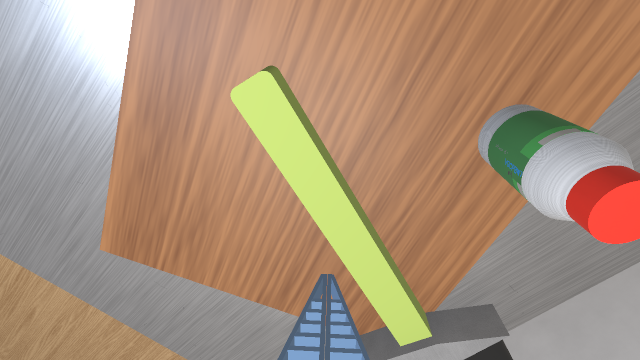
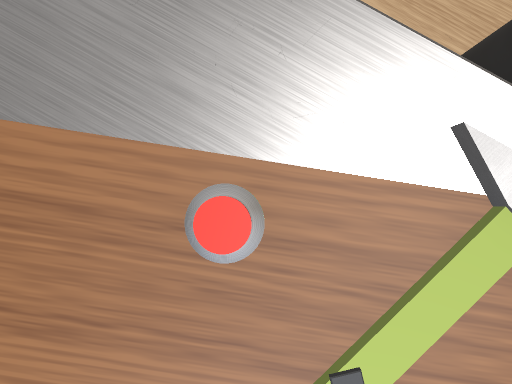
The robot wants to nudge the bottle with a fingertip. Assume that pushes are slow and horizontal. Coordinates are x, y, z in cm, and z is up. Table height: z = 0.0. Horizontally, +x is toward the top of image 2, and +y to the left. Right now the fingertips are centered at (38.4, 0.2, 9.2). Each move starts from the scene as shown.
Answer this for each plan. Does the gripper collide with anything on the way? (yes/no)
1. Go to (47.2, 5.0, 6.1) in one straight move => yes
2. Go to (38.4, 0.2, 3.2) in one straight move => no
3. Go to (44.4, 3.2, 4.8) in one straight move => no
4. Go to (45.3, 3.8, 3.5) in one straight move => no
